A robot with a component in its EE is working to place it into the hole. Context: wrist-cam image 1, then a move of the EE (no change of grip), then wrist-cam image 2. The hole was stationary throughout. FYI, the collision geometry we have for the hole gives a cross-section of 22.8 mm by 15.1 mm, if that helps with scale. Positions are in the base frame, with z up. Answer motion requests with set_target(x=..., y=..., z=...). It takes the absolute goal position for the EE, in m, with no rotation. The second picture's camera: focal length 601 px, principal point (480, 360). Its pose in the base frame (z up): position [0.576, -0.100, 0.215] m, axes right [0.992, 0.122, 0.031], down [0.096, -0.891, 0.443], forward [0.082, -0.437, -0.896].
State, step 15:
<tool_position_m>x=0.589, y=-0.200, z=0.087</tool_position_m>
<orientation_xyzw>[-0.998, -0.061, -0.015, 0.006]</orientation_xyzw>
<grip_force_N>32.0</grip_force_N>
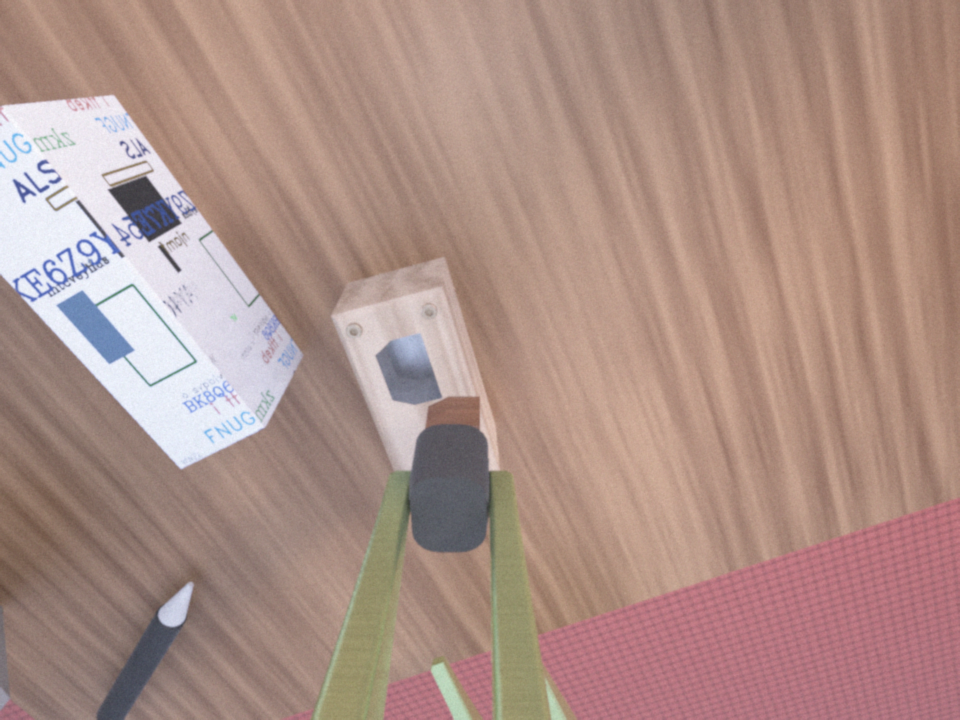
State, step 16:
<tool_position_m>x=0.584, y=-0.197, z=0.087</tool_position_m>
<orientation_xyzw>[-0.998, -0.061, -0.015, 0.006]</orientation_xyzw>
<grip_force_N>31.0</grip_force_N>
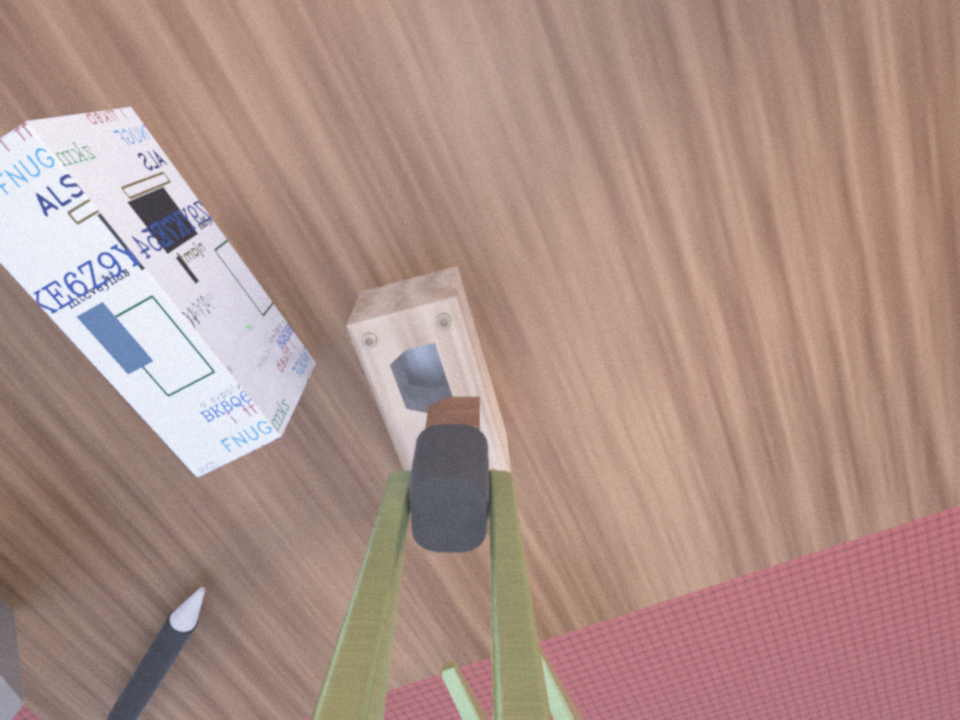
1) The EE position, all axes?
x=0.584, y=-0.197, z=0.087

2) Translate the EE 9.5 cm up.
set_target(x=0.584, y=-0.197, z=0.182)

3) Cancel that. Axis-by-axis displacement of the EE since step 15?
x=-0.005, y=0.003, z=0.000
